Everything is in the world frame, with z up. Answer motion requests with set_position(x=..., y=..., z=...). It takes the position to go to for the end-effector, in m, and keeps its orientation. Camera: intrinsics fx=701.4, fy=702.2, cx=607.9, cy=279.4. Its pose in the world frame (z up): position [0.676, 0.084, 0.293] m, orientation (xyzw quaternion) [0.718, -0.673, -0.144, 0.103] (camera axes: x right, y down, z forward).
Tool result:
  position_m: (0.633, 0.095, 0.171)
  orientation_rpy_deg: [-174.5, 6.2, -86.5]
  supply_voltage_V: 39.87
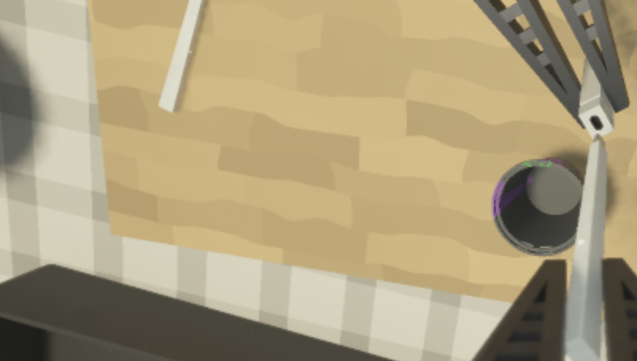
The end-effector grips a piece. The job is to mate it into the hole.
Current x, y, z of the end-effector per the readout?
(0.633, 0.095, 0.171)

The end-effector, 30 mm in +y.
set_position(x=0.633, y=0.125, z=0.171)

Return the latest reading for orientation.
[-174.5, 6.2, -86.5]
